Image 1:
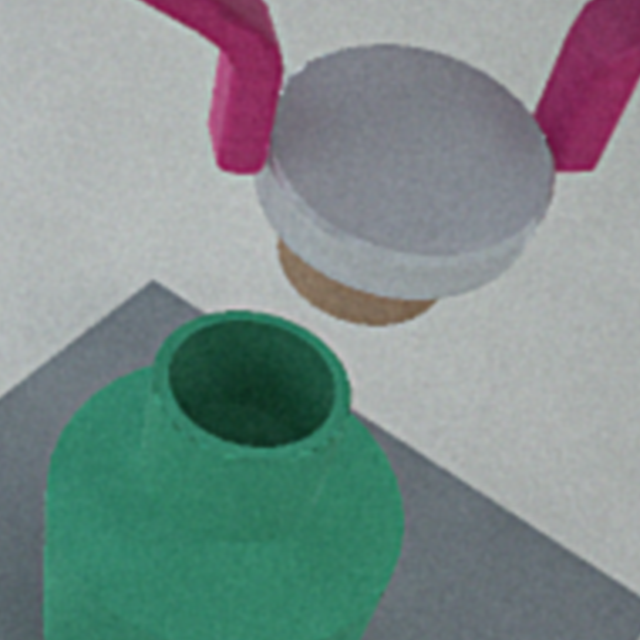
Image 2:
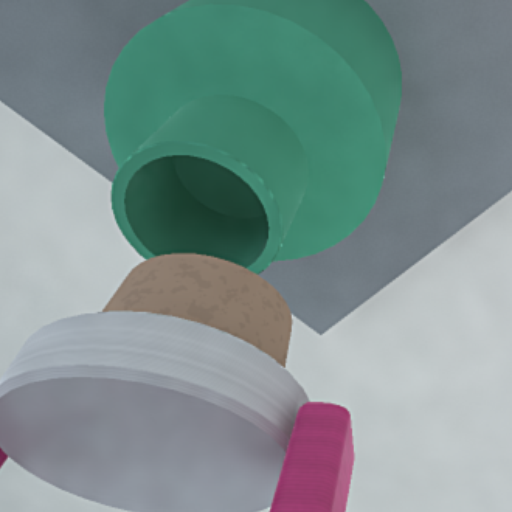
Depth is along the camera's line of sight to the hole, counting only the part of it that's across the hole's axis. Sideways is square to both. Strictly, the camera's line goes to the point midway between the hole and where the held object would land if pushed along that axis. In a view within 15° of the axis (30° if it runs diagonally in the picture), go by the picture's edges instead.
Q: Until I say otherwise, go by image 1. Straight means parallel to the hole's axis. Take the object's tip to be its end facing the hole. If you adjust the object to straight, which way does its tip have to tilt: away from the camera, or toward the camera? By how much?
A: Toward the camera, 9 degrees
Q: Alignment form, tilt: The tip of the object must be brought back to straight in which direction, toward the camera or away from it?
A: The tip must be brought back 9° toward the camera.
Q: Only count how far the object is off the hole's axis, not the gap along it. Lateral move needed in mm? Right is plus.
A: -12.5 mm
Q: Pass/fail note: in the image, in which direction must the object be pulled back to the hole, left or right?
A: Left
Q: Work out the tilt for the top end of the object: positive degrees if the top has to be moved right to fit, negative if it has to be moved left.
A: -3°
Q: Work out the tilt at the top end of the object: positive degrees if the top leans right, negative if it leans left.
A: +3°
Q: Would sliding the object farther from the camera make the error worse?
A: Yes
